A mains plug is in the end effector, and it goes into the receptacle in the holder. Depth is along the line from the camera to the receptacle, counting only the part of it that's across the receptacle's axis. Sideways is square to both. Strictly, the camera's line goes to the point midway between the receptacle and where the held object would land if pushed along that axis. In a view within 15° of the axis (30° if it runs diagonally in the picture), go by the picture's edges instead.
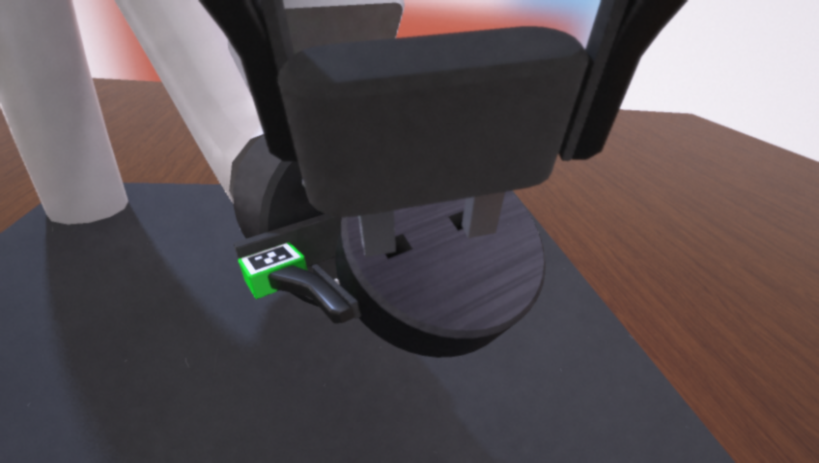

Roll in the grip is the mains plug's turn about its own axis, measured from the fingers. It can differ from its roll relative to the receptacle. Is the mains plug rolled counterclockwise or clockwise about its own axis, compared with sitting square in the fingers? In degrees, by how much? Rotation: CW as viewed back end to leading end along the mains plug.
Counterclockwise, 13°
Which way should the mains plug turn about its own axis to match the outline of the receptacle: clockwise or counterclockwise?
Counterclockwise
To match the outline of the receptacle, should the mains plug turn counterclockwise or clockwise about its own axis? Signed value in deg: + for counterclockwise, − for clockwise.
19
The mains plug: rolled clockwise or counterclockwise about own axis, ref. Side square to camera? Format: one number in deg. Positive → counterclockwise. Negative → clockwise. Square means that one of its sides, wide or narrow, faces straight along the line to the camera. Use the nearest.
18
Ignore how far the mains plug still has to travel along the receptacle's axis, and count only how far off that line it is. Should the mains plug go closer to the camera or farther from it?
Farther
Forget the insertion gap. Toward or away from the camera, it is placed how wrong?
Too much toward the camera
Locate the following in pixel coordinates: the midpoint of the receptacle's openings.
(431, 232)
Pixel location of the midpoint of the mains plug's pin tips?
(429, 239)
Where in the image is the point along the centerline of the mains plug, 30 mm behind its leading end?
(436, 111)
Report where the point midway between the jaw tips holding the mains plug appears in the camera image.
(435, 155)
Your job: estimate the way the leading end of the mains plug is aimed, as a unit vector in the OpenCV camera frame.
[0.00, 0.69, 0.72]
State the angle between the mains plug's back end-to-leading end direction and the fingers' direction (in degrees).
0°
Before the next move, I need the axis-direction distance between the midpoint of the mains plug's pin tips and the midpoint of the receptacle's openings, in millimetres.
15 mm
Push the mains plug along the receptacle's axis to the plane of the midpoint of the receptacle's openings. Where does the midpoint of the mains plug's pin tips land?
(412, 270)
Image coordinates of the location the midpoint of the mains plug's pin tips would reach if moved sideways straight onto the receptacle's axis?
(449, 198)
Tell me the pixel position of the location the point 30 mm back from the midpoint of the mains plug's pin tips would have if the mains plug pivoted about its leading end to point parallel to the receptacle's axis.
(485, 136)
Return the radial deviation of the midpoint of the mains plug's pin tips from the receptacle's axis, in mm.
13 mm
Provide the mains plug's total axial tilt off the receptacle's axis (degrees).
17°
